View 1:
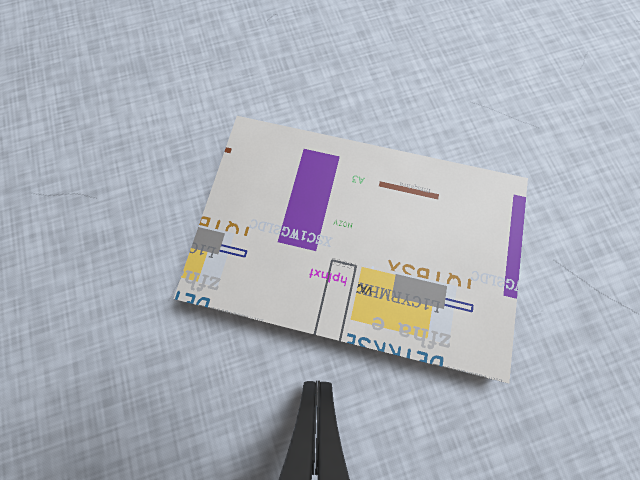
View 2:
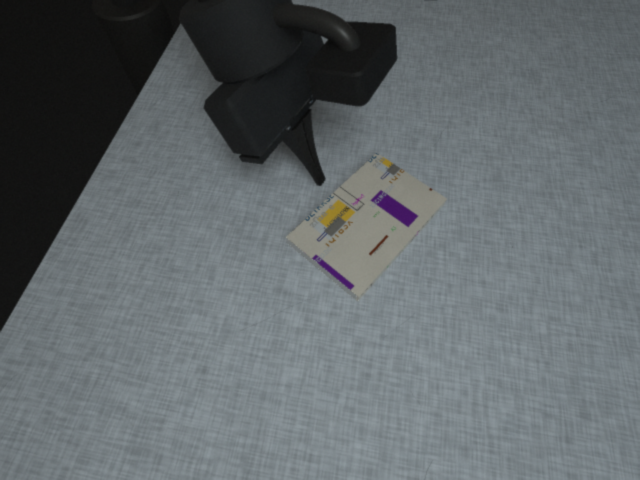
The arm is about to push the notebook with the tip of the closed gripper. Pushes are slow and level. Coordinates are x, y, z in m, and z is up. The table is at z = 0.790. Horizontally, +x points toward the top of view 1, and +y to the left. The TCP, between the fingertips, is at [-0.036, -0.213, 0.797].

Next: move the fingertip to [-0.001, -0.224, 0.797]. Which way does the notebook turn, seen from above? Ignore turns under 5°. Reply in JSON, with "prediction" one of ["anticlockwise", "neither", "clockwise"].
{"prediction": "neither"}
